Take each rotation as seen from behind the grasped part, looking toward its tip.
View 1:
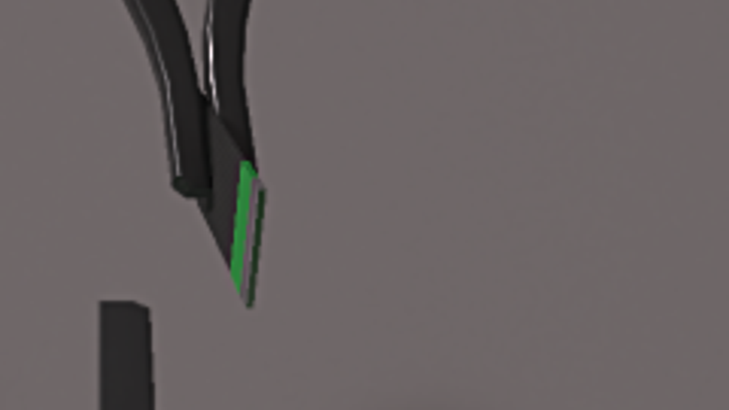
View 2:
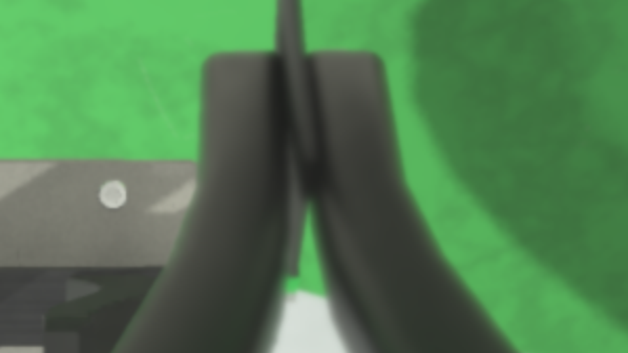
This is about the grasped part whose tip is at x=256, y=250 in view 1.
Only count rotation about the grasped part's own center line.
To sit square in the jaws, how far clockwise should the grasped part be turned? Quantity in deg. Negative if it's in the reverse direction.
4

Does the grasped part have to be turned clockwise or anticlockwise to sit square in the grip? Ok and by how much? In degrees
4° clockwise
